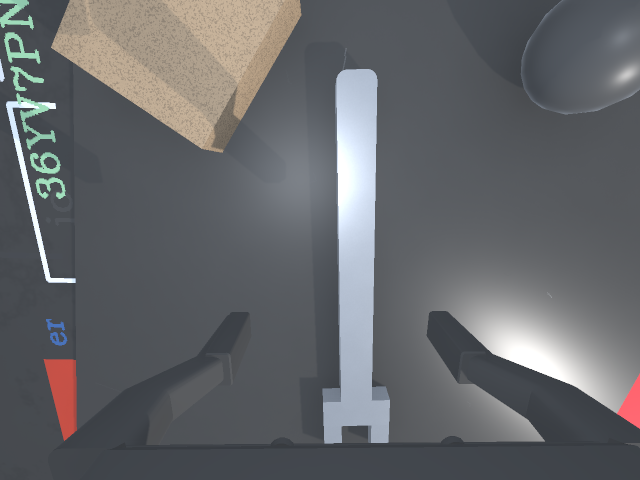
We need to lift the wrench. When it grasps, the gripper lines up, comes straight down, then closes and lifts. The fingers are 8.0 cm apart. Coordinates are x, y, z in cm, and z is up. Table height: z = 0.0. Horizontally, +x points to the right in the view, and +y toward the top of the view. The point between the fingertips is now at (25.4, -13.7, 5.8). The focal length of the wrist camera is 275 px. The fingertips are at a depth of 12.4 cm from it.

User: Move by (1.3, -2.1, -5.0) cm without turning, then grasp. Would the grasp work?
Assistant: Yes.

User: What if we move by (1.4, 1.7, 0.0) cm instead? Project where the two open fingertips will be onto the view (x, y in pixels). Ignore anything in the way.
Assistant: (280, 289) and (462, 289)

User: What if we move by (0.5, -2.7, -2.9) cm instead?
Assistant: (273, 338) and (411, 338)

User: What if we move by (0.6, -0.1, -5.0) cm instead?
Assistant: (279, 283) and (406, 282)
